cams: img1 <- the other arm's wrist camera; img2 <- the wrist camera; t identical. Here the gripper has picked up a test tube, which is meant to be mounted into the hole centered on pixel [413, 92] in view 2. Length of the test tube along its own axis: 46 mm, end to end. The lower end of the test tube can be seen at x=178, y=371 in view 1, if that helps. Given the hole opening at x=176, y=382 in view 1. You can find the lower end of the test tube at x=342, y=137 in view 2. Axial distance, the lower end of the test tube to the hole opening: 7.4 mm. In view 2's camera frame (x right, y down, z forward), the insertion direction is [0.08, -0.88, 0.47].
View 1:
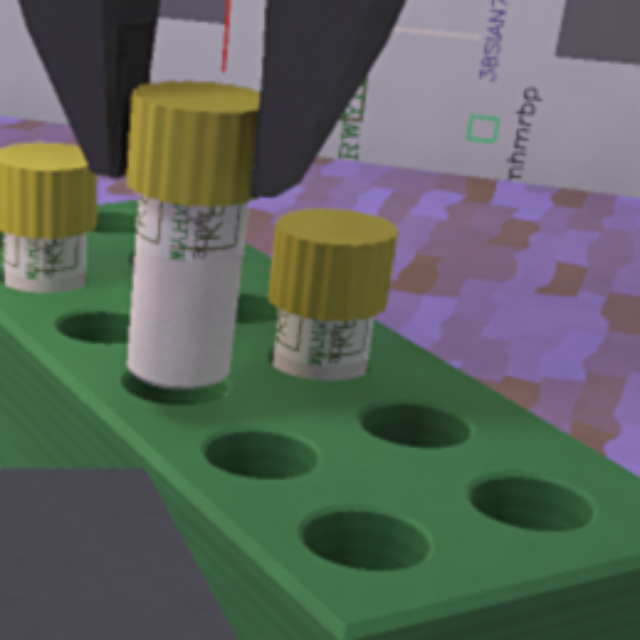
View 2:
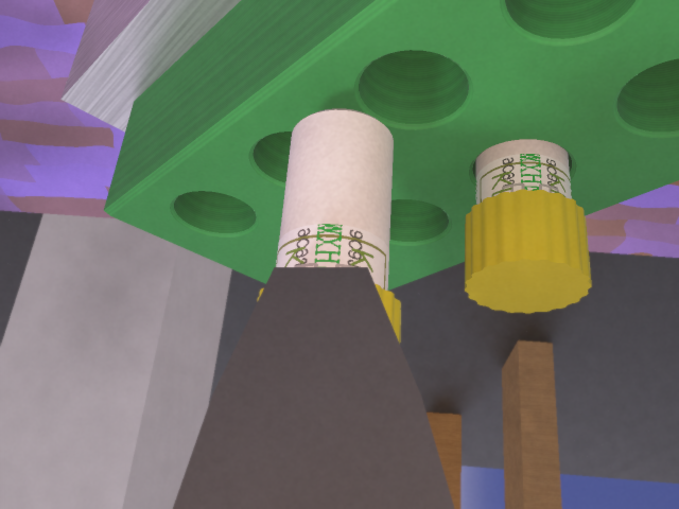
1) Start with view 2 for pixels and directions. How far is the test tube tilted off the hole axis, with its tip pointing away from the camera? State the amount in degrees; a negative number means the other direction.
-1

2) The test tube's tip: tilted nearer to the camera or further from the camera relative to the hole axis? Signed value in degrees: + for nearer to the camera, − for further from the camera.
1

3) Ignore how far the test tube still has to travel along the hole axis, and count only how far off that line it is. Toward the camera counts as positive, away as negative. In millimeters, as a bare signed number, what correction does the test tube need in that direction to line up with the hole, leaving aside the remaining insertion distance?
4.3

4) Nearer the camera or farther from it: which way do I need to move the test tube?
Nearer the camera.
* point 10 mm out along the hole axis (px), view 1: x=179, y=331
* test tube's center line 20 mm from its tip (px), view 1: x=188, y=259
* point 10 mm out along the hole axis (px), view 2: x=411, y=138
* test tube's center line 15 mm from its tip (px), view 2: x=336, y=211
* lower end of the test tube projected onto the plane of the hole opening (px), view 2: x=346, y=104
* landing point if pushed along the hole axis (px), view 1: x=175, y=410

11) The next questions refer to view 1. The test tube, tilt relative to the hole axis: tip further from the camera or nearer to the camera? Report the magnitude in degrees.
0°
